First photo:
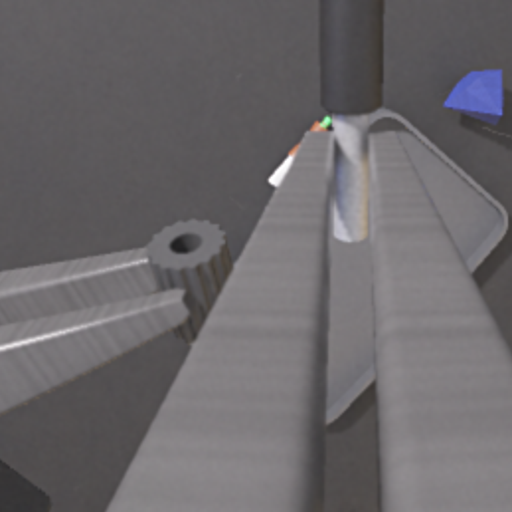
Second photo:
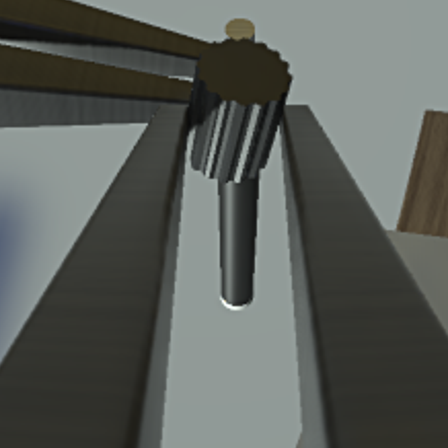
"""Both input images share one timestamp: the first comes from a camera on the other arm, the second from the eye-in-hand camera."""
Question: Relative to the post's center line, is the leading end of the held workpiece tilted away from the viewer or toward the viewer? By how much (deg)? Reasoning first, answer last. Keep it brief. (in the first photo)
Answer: Leading end at (185, 243)
10 mm back along its center line: (197, 285)
If it were straight, that would be at (190, 290)
The difference has a component of 4.0 px away from the viewer
At about 2.9 px/mm, that's 4.0 / 2.9 = 1.4 mm
Its tail end leans asin(1.4 / 10) = 8° that way, so its leading end points toward the viewer
Answer: 8° toward
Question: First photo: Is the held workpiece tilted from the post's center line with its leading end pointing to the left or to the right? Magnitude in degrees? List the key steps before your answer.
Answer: Leading end at (185, 243)
10 mm back along its center line: (197, 285)
If it were straight, that would be at (190, 290)
The difference has a component of 6.7 px to the right
At about 5.33 px/mm, that's 6.7 / 5.33 = 1.3 mm
Its tail end leans asin(1.3 / 10) = 7° that way, so its leading end points to the left
Answer: 7° left
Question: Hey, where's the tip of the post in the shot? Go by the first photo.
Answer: (351, 233)
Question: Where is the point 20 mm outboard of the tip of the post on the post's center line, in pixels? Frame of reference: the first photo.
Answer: (350, 326)
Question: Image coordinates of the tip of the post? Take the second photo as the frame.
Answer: (240, 29)
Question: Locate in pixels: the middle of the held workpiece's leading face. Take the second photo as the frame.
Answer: (225, 148)
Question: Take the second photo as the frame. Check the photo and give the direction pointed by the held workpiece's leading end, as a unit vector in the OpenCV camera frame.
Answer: [-0.14, 0.73, 0.67]
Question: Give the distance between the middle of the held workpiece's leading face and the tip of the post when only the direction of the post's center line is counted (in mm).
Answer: 2.5
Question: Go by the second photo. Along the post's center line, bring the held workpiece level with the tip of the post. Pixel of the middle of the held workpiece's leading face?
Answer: (225, 156)
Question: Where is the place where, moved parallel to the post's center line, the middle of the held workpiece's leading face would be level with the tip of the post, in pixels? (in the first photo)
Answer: (184, 231)
